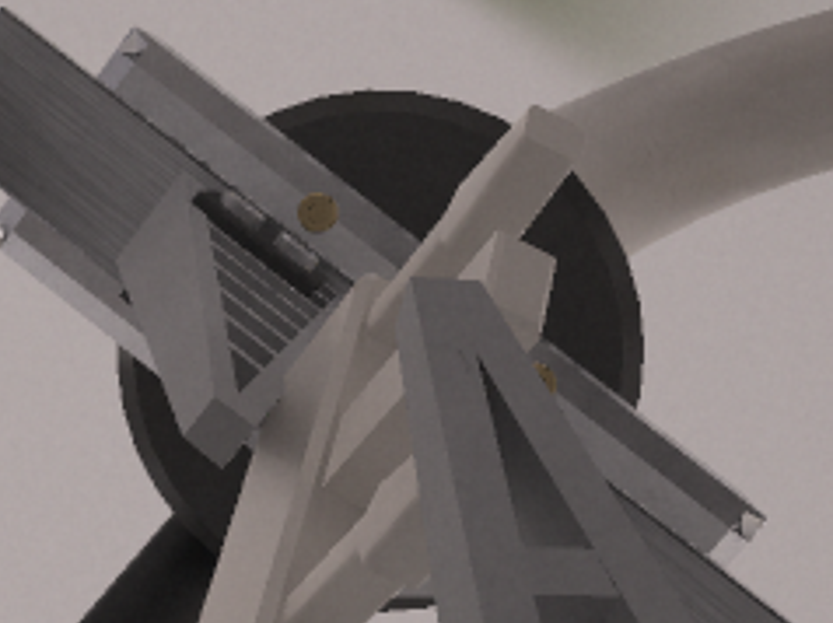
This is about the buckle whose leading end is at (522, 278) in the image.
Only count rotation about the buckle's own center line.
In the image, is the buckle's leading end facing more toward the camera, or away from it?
toward
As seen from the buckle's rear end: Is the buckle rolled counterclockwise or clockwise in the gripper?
clockwise
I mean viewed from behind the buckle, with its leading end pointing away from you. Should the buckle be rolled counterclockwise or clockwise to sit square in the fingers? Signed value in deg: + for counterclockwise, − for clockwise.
15.9
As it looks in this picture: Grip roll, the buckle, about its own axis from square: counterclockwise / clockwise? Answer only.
counterclockwise
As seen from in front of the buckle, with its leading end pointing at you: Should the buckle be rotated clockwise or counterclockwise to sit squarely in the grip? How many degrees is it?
clockwise, 15.9 deg
